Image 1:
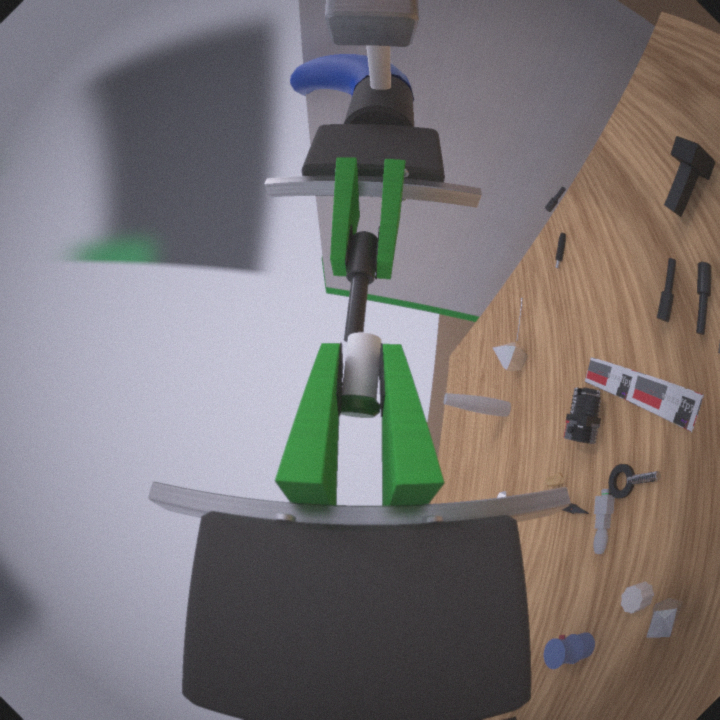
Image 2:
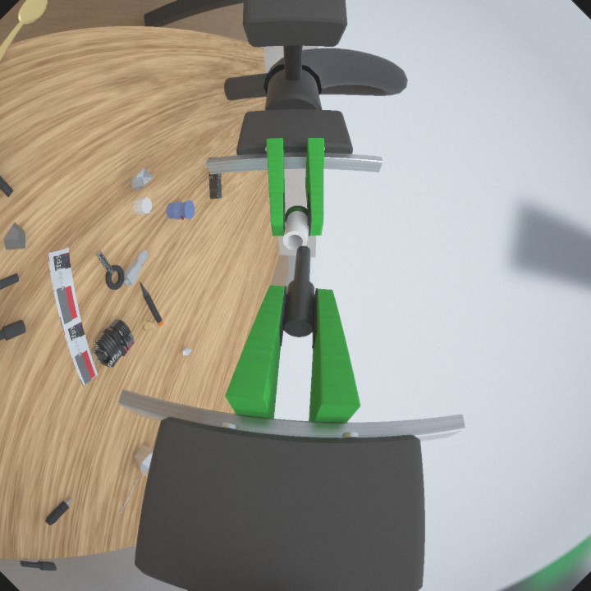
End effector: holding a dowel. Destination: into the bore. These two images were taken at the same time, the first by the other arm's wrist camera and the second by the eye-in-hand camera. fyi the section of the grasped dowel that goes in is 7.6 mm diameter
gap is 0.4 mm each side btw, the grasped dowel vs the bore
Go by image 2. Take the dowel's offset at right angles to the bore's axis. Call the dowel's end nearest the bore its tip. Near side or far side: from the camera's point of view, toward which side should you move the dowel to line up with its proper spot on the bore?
Near side

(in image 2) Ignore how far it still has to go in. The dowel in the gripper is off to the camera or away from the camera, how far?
Away from the camera, 5 mm.

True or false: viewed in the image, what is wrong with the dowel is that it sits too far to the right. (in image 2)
True
